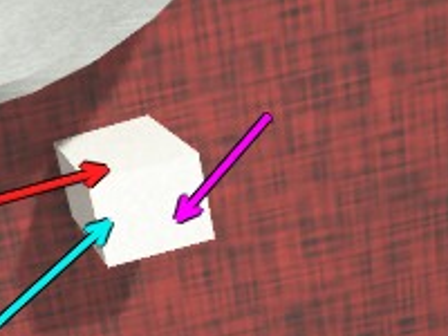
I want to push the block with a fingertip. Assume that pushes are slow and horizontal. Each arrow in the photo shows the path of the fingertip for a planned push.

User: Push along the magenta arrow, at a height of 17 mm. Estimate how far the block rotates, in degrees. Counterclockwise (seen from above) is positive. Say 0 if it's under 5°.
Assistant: -18
